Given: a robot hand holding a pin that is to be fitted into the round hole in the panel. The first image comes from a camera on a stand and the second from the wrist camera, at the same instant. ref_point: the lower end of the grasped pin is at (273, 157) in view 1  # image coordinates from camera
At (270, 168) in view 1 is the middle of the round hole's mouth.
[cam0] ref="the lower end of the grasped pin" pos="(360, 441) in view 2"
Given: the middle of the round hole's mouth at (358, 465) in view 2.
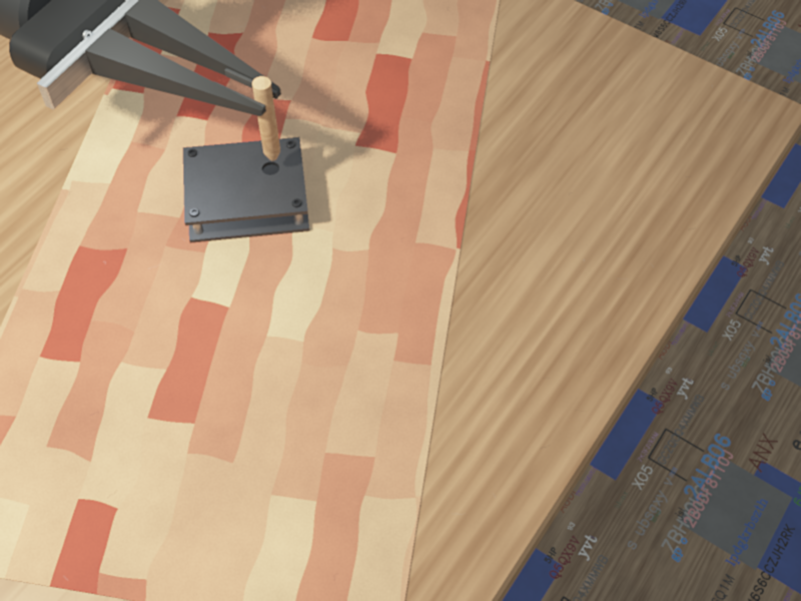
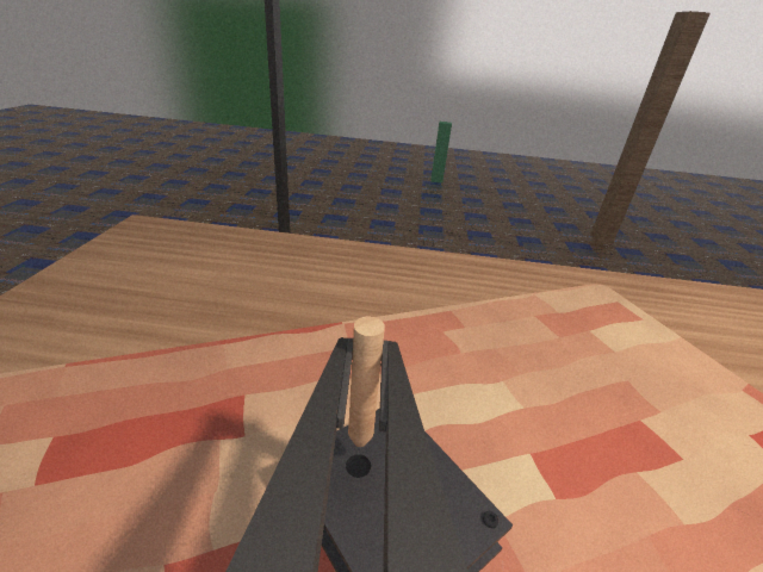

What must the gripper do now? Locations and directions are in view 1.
Shift the pin 2 mm left and 2 mm farther from the camera. Then push it straight in.
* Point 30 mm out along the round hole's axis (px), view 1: (265, 131)
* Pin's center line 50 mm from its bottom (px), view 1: (262, 90)
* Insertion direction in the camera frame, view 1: [-0.02, 0.54, 0.84]
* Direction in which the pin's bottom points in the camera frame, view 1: [0.00, 0.55, 0.84]
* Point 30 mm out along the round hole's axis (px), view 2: (362, 412)
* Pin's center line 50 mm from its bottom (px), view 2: (368, 339)
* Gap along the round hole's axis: 11 mm
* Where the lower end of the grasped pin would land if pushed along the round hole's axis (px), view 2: (358, 459)
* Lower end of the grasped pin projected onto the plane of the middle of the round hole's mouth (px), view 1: (274, 170)
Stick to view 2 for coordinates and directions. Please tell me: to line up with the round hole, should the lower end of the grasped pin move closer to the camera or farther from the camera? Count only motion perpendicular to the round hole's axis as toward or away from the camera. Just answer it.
Closer
